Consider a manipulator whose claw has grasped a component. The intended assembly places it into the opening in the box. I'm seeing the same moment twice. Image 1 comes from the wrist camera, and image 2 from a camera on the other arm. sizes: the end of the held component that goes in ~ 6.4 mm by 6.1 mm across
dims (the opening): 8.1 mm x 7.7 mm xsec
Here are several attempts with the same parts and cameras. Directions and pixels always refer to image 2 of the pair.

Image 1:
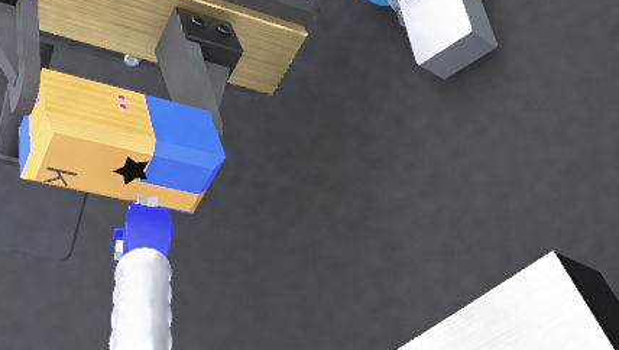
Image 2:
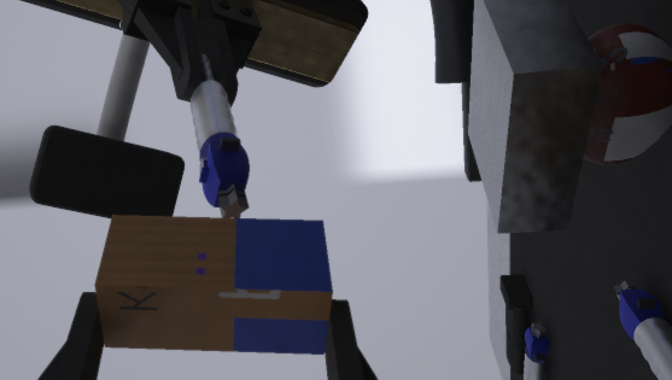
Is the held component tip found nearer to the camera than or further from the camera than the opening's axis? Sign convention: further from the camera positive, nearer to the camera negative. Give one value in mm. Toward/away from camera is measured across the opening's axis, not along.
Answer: -1.1
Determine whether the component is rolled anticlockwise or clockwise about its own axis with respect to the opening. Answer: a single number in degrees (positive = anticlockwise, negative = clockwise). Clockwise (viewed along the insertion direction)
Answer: 11.4
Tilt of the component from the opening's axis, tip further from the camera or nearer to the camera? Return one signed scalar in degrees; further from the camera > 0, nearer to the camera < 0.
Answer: -0.3
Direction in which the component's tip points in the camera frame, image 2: [0.14, 0.54, -0.83]

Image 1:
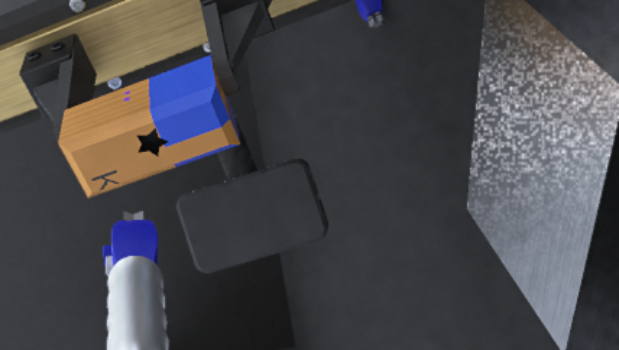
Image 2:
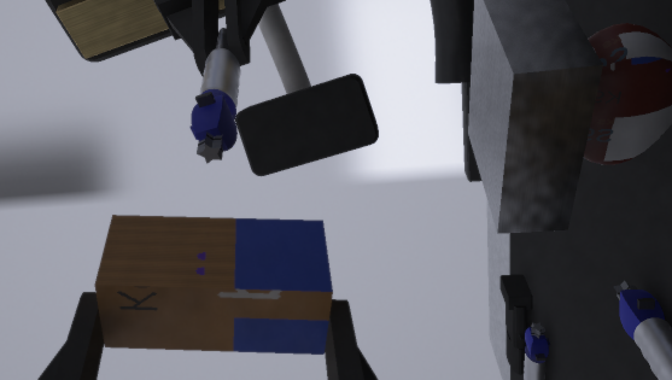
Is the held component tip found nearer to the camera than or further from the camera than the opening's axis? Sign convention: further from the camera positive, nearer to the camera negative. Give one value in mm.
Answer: 0.3
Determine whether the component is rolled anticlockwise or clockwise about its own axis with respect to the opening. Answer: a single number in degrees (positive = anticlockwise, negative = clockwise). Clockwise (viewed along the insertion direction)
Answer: -21.9
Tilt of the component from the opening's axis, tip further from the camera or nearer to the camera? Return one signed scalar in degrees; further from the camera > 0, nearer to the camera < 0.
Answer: -1.0
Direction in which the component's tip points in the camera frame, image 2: [-0.08, 0.53, -0.85]

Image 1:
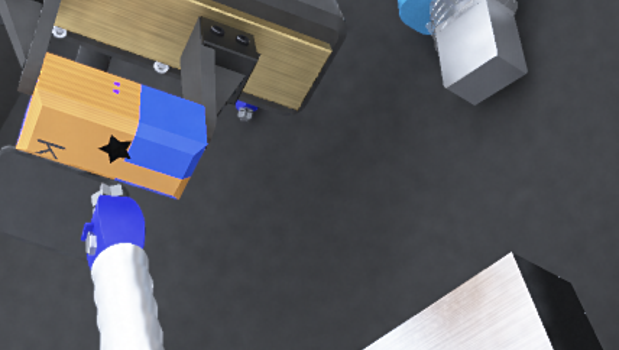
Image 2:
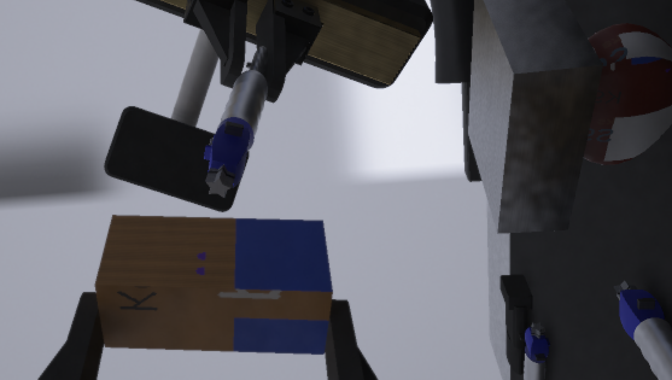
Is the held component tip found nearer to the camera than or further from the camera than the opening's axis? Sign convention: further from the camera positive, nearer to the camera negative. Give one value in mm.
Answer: 4.0
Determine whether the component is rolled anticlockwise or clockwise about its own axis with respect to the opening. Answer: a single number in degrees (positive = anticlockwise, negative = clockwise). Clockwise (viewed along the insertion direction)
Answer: 7.0
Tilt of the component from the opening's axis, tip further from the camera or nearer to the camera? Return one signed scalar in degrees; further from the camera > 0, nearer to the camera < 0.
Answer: 1.4
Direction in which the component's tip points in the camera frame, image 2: [-0.22, 0.55, -0.81]

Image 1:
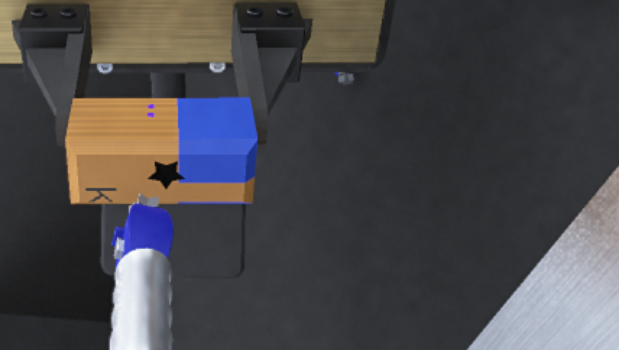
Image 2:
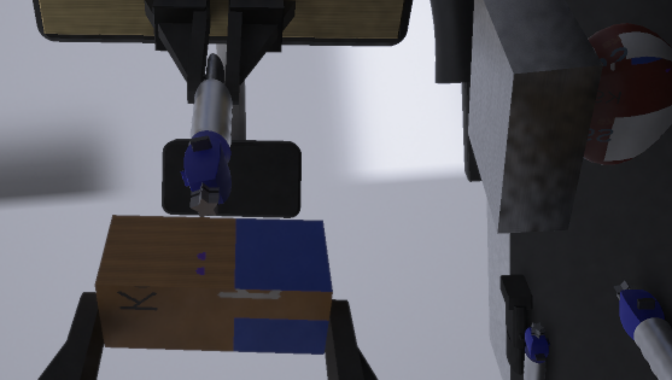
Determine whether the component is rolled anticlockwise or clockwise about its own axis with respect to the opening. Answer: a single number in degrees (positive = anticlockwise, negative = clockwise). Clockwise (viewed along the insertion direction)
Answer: -14.4
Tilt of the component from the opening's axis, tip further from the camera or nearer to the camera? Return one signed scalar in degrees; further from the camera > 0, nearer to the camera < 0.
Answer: 0.0
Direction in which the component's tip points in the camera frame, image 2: [-0.03, 0.54, -0.84]

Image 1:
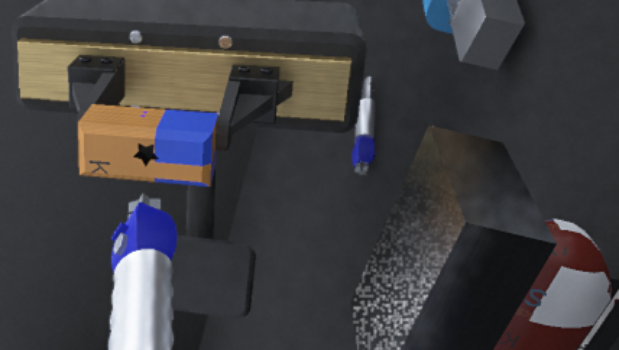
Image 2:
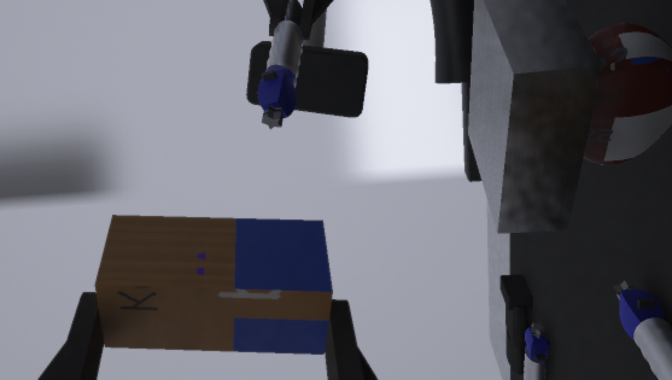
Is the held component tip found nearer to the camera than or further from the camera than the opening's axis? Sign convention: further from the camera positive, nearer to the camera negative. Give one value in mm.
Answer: 19.0
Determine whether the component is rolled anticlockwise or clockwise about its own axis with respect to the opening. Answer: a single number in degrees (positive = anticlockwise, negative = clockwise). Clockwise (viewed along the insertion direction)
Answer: -27.6
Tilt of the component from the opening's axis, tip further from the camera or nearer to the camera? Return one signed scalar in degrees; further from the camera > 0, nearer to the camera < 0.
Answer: 11.7
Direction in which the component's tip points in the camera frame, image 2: [-0.20, 0.69, -0.69]
